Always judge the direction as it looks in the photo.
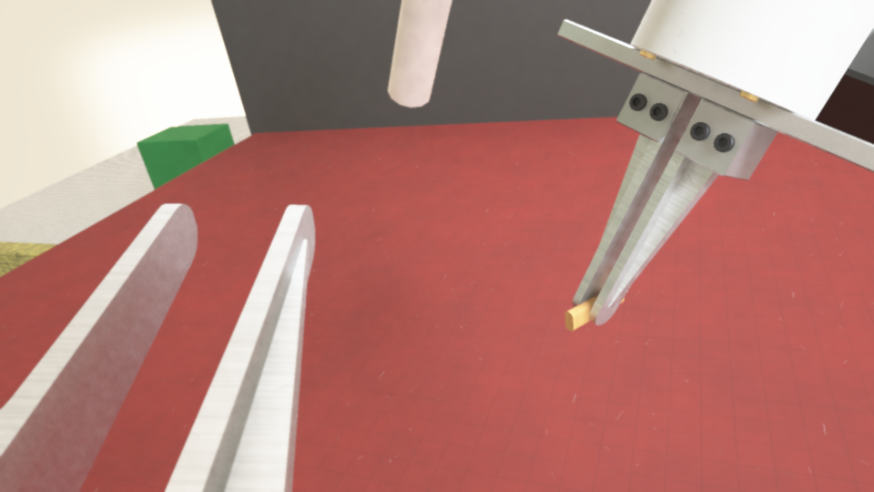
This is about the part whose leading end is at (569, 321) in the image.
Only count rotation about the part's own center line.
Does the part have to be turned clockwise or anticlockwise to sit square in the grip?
clockwise
